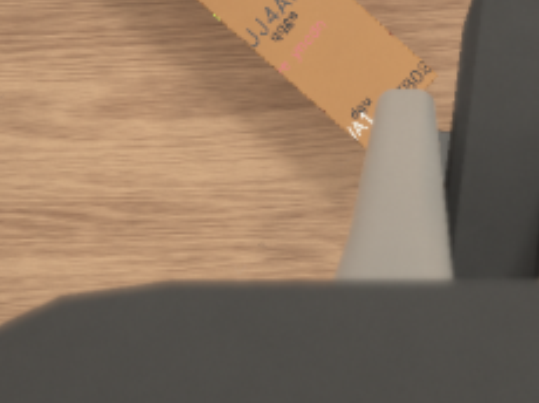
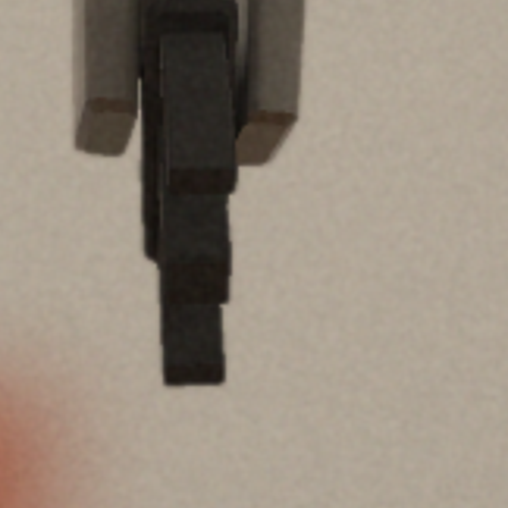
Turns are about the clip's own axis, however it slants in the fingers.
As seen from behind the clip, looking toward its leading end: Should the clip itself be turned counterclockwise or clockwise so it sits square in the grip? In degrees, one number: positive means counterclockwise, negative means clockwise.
7

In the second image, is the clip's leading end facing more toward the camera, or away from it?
Toward

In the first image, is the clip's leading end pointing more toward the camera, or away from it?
Away
